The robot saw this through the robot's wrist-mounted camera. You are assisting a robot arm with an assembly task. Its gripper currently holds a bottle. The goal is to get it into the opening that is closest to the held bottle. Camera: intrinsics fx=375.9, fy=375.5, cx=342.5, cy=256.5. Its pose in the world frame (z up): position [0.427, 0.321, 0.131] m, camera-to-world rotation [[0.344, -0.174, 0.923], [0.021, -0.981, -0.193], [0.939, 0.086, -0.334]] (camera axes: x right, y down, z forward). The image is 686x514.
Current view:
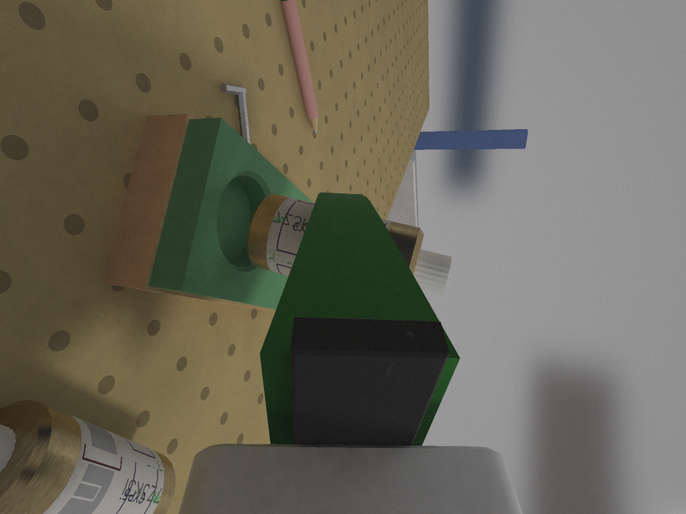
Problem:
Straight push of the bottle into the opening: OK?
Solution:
Not yet. Tilt the bottle's tail end 10 deg toward the top of the picture and 7 deg toward the viewer, pivoting on its leading end. Move the bottle 3.0 mm toward the top of the picture and 4.1 mm away from the viewer. Then push it straight in.
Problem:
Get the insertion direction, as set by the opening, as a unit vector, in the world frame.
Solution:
[0.00, 0.00, -1.00]
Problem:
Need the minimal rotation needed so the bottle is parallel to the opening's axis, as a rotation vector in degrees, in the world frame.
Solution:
[-11, -6, 0]
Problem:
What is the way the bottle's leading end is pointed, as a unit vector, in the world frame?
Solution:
[-0.10, 0.18, -0.98]
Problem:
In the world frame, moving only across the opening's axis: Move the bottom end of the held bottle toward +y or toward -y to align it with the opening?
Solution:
+y
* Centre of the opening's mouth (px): (249, 222)
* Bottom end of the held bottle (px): (262, 229)
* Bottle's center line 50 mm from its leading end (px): (376, 259)
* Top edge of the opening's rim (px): (251, 175)
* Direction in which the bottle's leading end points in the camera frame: [-0.95, -0.25, 0.20]
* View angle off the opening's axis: 56 deg
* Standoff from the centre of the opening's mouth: 9.5 mm
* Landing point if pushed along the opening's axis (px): (243, 228)
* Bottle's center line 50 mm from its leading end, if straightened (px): (377, 238)
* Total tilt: 12 deg
